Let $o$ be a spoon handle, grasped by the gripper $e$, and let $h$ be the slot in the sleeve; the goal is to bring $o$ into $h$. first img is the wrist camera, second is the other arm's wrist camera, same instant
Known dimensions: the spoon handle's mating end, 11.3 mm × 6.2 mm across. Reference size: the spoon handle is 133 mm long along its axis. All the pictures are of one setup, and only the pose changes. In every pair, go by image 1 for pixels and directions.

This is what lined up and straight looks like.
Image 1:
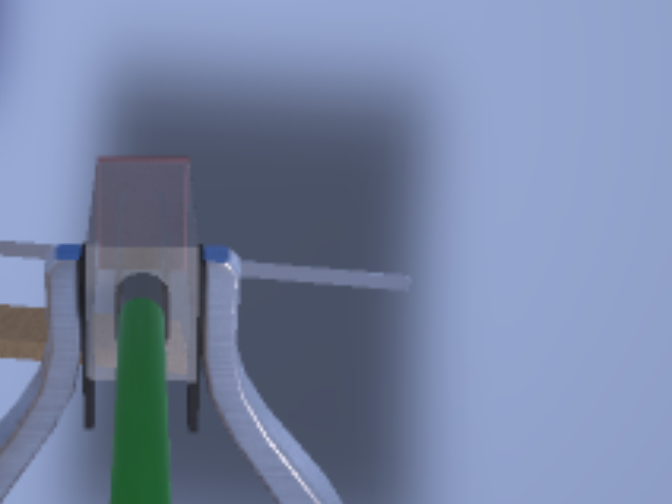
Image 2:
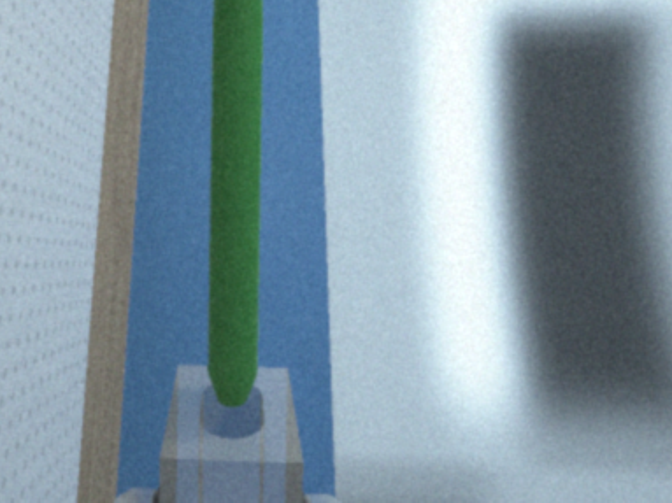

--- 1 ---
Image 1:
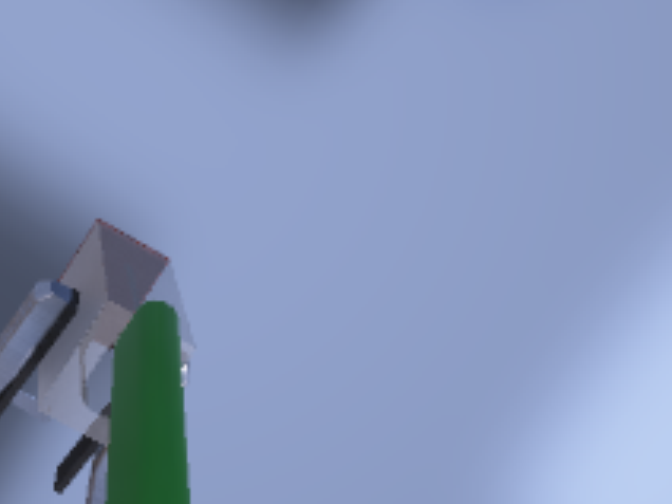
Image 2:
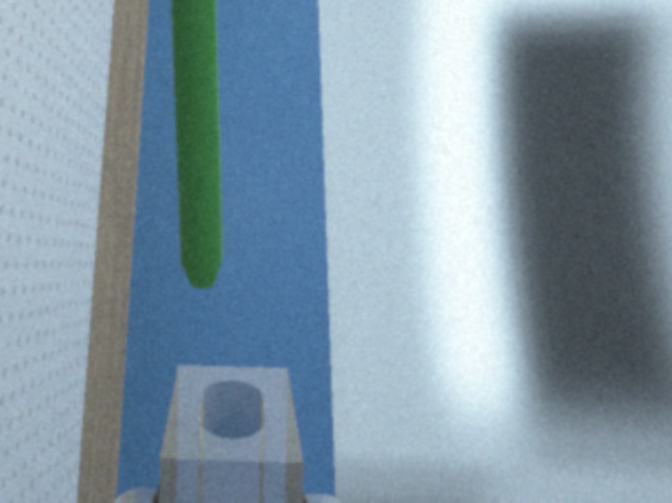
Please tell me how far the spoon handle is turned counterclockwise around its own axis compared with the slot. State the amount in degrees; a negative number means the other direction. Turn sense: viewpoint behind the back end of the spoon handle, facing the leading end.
0

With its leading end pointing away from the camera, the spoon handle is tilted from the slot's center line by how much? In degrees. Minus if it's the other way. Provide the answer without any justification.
-3

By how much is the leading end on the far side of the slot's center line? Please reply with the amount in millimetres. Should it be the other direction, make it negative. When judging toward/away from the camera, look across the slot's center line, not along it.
-13.9

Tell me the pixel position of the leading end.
(146, 321)

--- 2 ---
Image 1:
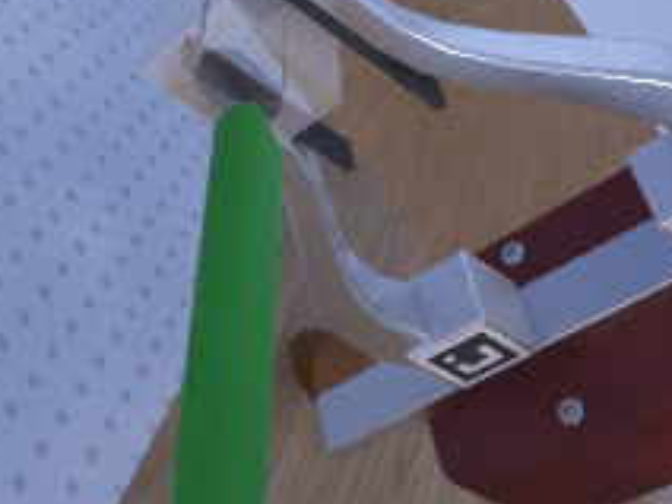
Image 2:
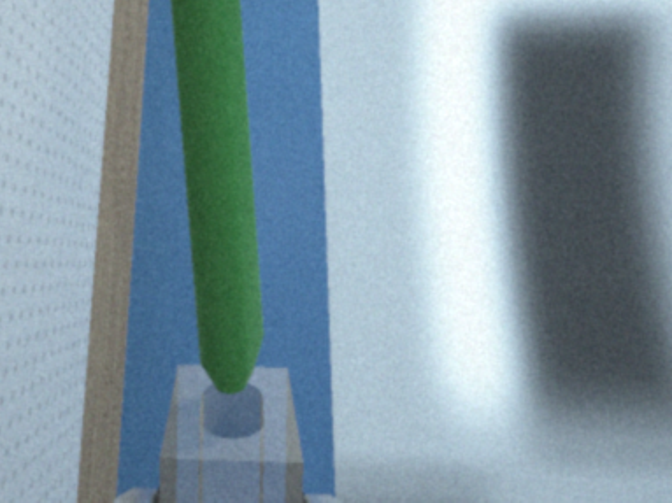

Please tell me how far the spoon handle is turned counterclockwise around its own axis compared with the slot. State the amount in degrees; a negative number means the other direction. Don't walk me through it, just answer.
-19

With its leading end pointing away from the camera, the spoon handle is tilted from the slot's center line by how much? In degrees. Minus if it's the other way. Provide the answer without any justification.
-7

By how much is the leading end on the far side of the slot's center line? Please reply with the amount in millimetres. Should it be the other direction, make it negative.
1.3

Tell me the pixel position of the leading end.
(251, 120)

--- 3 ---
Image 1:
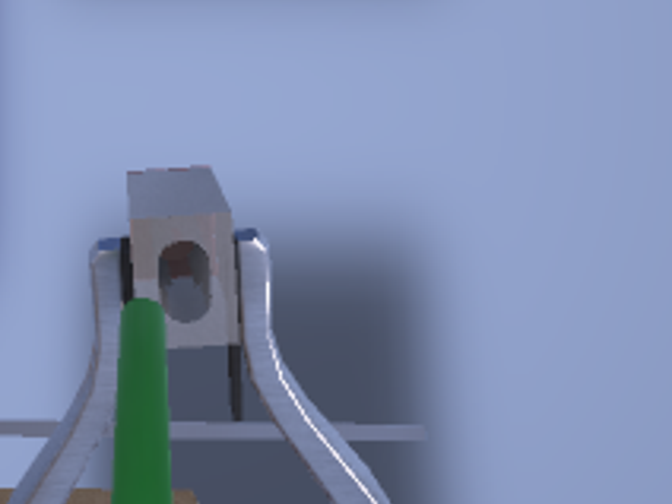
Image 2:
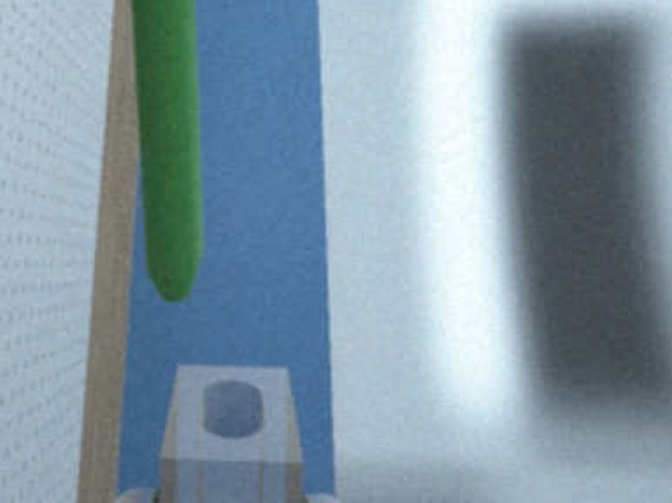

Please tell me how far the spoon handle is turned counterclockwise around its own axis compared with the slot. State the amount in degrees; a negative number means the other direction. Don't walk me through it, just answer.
-6

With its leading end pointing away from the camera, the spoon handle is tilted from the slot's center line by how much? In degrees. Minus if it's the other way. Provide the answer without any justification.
-9

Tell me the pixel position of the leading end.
(141, 321)

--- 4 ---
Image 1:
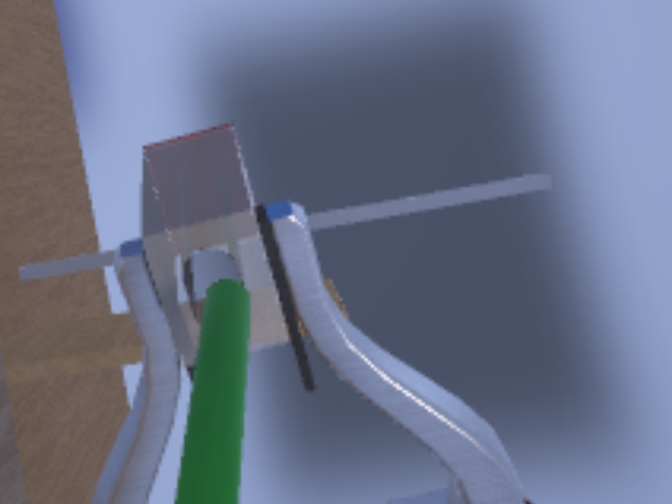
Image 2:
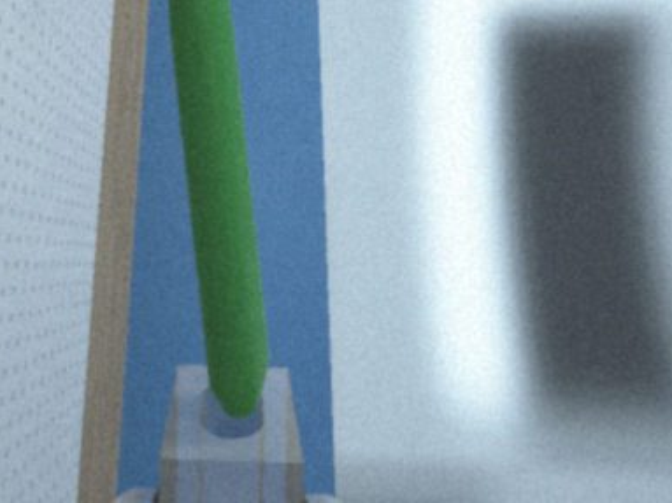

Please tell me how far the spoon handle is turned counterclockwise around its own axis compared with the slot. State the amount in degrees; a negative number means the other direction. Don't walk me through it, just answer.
-16

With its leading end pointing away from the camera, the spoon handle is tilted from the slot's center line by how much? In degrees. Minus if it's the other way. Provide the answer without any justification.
-1

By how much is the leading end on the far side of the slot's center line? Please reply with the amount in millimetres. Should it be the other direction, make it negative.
1.2

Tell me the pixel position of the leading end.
(228, 301)
